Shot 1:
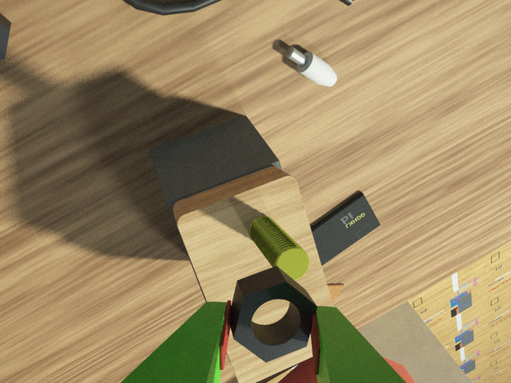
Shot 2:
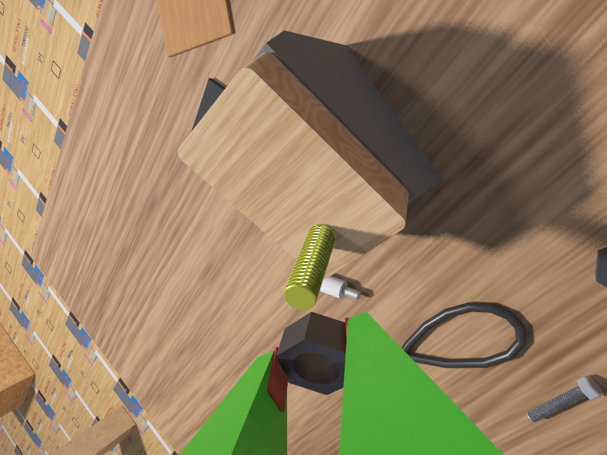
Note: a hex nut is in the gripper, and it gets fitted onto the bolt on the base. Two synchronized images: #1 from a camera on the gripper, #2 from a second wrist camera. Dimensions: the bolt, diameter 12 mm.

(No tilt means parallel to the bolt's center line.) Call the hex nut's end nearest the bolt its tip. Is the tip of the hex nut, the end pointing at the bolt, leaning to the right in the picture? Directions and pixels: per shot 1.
Yes
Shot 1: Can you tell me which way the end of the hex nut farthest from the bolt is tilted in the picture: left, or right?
Left
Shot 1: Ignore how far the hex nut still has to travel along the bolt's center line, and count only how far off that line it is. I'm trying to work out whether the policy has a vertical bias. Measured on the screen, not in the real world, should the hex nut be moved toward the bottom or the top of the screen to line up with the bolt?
Top
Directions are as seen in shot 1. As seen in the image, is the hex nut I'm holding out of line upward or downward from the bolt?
downward
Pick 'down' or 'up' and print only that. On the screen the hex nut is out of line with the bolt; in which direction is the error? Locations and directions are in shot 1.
down
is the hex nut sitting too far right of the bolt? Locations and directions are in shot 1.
no
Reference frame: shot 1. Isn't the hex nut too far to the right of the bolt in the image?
No
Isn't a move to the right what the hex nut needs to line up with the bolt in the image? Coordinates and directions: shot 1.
Yes
